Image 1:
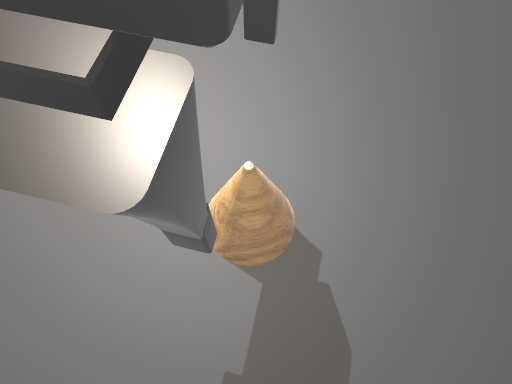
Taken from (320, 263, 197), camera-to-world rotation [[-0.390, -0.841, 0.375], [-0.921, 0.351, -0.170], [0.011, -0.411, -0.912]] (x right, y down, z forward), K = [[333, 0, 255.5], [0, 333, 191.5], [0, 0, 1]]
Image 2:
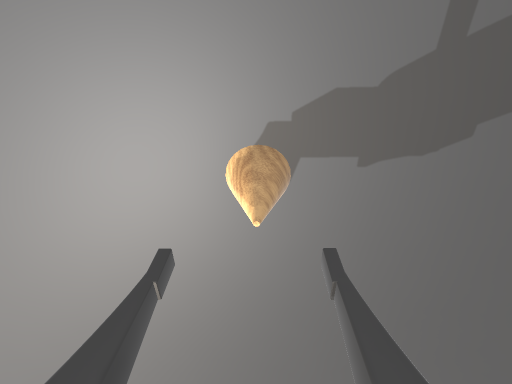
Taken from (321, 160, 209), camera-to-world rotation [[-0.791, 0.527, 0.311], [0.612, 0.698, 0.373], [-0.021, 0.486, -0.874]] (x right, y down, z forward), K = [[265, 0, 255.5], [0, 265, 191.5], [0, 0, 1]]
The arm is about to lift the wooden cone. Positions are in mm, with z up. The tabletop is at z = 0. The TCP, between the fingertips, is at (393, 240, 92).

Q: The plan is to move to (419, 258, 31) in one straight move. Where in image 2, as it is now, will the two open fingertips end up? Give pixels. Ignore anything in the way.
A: (189, 231) and (291, 231)

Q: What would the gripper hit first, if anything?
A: Nothing
